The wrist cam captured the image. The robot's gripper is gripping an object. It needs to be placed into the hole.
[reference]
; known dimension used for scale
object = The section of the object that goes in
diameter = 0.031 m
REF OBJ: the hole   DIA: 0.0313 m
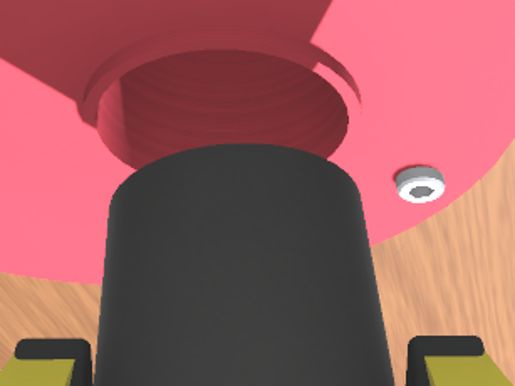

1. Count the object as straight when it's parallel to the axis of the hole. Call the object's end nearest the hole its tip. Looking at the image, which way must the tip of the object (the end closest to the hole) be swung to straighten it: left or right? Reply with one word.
right
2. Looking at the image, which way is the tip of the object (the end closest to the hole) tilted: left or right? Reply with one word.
left
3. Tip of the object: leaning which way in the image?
Left
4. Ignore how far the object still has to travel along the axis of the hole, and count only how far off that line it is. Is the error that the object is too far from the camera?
No
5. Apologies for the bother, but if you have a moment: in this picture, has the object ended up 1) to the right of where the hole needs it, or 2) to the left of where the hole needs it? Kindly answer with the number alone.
1
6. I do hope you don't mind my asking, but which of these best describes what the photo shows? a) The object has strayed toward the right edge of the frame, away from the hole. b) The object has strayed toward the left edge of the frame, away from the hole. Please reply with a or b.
a
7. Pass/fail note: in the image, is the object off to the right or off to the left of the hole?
Off to the right
